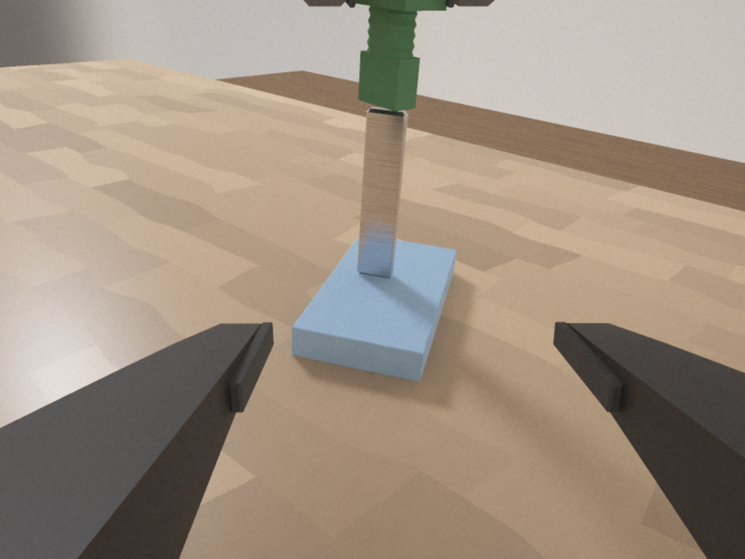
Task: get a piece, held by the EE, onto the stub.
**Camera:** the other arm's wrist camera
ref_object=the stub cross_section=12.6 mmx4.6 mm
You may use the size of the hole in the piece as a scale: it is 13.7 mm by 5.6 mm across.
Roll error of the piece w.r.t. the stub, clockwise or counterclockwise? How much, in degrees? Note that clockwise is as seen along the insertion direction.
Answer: clockwise, 33°

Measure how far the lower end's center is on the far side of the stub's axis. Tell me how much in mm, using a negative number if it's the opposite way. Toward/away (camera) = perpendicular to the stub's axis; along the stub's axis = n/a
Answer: -3.4

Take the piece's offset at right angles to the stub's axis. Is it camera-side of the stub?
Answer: Yes.
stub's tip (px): [387, 109]
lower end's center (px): [386, 104]
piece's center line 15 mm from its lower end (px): [390, 51]
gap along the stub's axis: 2.2 mm
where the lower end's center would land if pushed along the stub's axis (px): [385, 111]
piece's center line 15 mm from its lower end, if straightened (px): [390, 51]
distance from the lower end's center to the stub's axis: 3.5 mm
